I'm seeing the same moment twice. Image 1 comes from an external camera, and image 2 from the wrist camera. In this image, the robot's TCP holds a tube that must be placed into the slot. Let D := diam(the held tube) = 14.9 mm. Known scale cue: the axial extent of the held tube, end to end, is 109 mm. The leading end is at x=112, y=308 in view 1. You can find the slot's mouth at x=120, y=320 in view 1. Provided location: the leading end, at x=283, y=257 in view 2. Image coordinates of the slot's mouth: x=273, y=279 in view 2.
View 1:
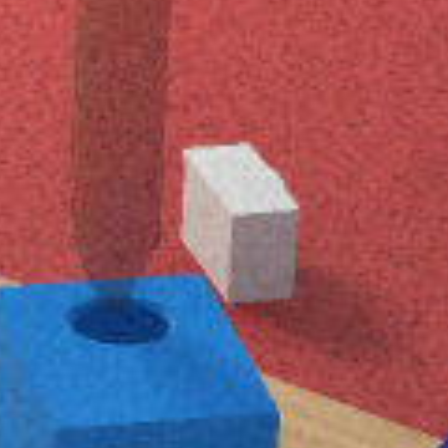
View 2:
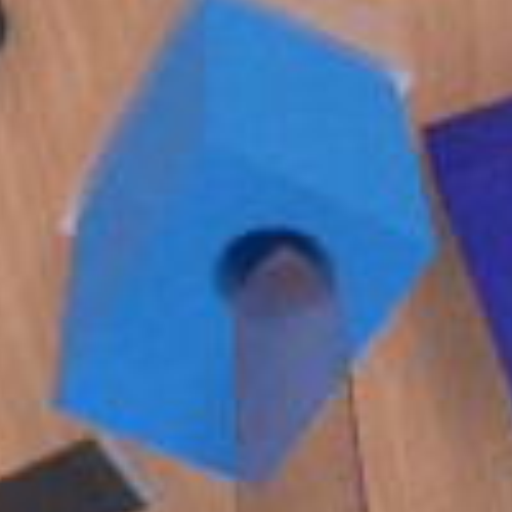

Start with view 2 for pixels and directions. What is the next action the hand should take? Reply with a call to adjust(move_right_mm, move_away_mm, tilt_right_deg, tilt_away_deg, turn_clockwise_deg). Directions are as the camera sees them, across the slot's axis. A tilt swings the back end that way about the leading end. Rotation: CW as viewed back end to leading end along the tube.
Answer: adjust(-1.7, 3.7, 0, 0, 0)
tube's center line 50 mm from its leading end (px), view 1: x=122, y=26
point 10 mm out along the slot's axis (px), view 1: x=122, y=265
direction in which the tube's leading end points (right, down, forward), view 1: [-0.07, 0.87, 0.48]
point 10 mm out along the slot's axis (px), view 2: x=276, y=318
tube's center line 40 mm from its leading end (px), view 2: x=297, y=435
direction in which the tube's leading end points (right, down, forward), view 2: [0.00, -0.69, 0.72]
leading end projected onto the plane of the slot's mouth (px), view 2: x=283, y=256
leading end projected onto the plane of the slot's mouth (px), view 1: x=112, y=310
